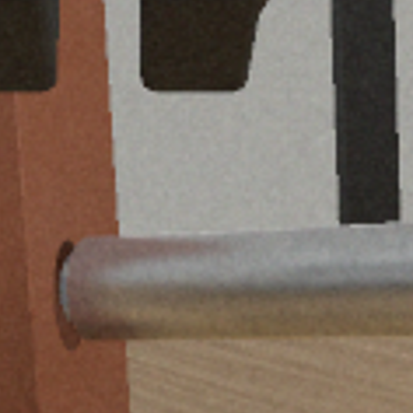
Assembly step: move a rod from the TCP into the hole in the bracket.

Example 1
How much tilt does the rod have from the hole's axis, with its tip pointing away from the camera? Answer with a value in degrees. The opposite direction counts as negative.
+9
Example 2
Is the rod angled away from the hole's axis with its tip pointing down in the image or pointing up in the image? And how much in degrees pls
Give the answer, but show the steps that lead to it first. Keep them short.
Tip at [76, 289]
30 mm back along its center line: [277, 283]
If it were straight, that would be at [284, 282]
The difference has a component of 1.4 px down in the image
At about 7.3 px/mm, that's 1.4 / 7.3 = 0.2 mm
Its back end leans asin(0.2 / 30) = 0° that way
Final answer: 0°
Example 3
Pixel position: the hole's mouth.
[70, 296]
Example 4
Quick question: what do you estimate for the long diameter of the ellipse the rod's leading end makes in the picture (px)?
76 px
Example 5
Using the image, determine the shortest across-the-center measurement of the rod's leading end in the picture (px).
32 px
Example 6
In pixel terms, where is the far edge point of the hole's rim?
[85, 295]
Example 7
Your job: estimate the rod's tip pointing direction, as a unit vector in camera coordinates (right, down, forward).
[-0.92, 0.01, 0.39]
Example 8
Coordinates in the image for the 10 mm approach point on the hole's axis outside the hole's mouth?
[137, 293]
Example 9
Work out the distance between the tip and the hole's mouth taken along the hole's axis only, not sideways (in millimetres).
1.0 mm
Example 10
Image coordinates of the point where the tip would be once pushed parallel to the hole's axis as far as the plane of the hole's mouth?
[70, 290]
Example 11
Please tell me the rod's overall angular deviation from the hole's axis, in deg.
9°
